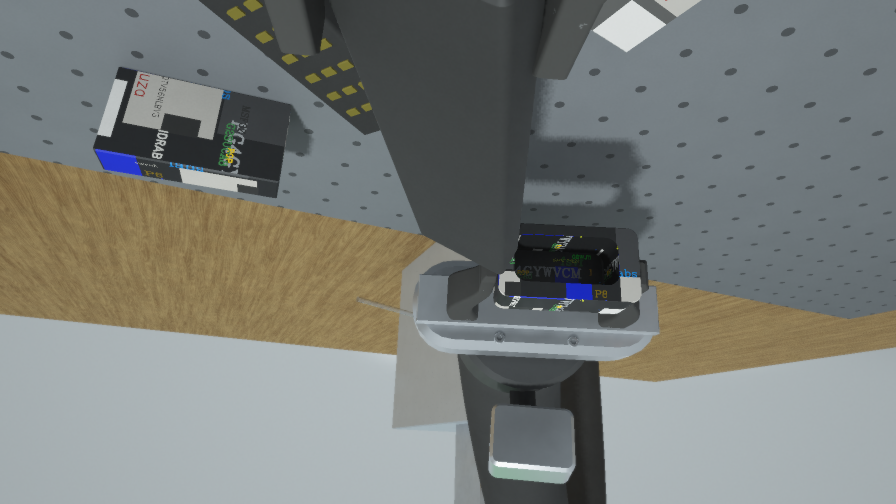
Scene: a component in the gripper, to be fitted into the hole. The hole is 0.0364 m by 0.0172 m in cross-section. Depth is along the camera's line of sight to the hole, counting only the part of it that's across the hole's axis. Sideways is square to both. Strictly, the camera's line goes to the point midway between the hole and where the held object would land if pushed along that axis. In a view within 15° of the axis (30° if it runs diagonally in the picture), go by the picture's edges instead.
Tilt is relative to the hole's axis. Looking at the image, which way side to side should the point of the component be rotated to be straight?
Left

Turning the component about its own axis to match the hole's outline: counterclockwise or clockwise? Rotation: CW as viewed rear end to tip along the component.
Counterclockwise

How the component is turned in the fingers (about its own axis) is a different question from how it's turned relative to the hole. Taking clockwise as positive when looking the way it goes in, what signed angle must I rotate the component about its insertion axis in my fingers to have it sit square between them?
-27°

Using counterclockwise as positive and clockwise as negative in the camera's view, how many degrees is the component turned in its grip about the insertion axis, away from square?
-27°

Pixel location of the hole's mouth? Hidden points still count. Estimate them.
[566, 259]

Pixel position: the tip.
[468, 239]

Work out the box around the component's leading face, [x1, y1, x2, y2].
[421, 206, 516, 274]

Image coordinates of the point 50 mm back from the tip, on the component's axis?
[458, 171]

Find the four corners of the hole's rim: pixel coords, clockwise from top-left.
[514, 233], [617, 238], [620, 285], [514, 280]

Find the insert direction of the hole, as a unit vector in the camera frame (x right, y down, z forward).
[-0.01, 0.31, 0.95]

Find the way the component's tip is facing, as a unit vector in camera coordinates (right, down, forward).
[0.08, 0.32, 0.94]

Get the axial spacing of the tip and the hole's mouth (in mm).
9.7 mm

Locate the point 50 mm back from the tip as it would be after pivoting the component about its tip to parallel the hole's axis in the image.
[477, 173]

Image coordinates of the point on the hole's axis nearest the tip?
[573, 250]

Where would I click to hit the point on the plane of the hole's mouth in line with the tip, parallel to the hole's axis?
[467, 248]
